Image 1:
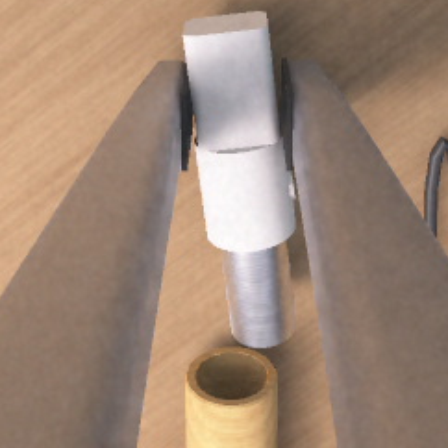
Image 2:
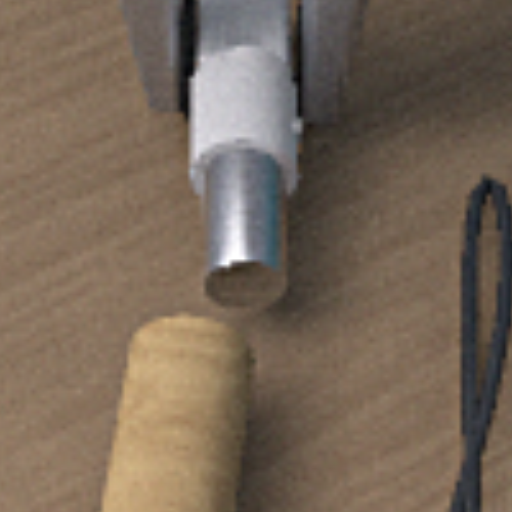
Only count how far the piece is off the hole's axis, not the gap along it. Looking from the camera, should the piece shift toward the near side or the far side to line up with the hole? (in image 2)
Far side
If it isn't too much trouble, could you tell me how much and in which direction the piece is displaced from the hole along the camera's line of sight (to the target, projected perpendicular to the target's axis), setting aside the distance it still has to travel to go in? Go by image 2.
2.4 mm toward the camera
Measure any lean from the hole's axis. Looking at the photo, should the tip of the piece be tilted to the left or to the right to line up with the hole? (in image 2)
To the left.
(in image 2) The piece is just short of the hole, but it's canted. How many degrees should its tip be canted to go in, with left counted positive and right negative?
+7°
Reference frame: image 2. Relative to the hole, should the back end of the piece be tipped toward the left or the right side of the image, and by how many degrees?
Toward the right side, 7 degrees
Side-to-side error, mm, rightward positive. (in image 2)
5.9 mm
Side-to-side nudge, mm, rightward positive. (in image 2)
-5.9 mm
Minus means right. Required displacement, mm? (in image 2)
5.9 mm
